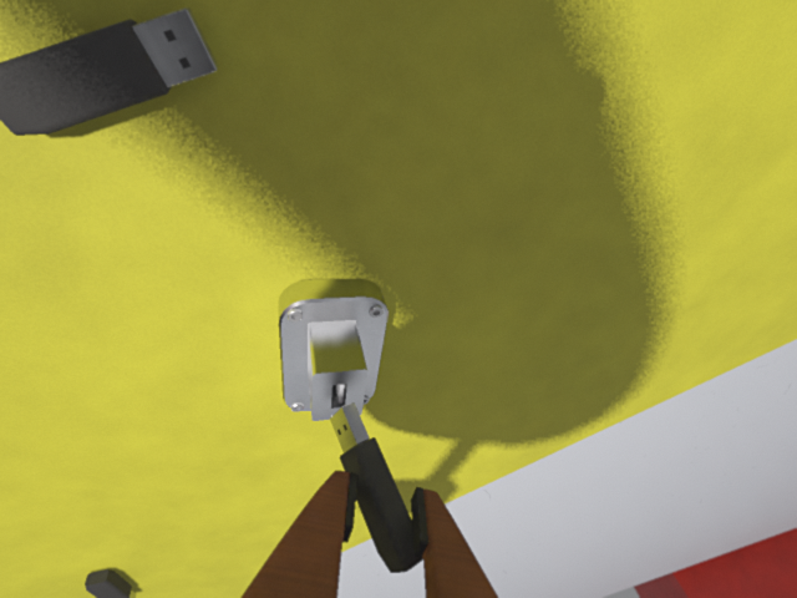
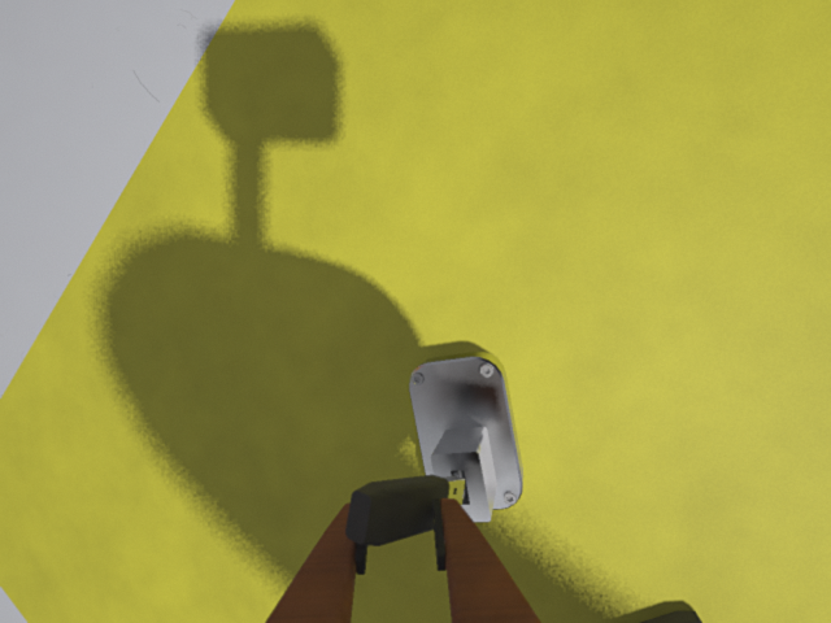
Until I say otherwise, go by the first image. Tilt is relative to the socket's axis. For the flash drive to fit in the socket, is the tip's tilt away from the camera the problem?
No
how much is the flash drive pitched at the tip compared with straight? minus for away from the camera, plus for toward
+26°
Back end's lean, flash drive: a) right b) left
a
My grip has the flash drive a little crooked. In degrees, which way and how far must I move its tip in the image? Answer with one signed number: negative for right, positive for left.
-14°
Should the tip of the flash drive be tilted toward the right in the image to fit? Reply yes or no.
yes
